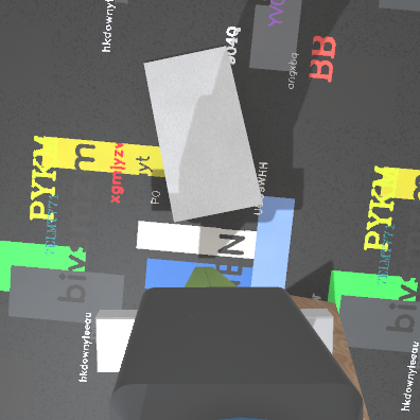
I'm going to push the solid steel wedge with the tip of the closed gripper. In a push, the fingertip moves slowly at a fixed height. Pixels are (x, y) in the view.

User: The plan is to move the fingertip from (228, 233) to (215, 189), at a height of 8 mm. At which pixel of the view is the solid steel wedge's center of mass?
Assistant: (204, 151)

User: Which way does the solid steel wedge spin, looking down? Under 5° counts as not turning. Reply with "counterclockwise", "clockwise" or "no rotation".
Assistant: no rotation
